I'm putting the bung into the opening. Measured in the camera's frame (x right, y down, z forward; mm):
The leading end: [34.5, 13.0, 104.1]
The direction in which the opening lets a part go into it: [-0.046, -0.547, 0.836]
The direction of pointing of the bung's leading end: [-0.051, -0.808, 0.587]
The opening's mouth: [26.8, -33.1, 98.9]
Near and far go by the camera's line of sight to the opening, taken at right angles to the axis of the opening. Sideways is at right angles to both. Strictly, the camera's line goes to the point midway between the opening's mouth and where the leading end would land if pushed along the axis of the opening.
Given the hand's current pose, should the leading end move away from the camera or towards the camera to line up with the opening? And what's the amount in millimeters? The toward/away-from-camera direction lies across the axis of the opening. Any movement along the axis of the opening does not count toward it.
towards, 37.2 mm
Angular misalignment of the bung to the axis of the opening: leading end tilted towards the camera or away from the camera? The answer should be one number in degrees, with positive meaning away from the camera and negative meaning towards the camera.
-17
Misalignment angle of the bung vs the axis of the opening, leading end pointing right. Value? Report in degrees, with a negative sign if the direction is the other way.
+12
